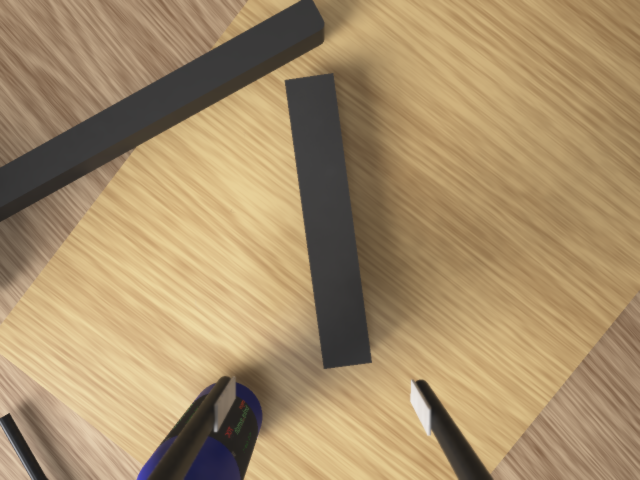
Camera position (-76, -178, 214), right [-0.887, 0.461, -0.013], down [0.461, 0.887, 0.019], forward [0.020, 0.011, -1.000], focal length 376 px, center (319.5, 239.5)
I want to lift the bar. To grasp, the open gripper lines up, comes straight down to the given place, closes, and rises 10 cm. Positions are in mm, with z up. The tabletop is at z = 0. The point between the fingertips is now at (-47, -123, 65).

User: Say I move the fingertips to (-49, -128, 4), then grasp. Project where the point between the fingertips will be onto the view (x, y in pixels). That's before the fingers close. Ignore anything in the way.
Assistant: (322, 335)

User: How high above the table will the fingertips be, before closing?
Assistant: 4 mm

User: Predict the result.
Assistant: It's held firmly, and lifts cleanly.

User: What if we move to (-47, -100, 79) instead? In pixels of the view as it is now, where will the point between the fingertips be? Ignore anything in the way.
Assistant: (352, 462)

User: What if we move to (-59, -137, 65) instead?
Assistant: (334, 344)
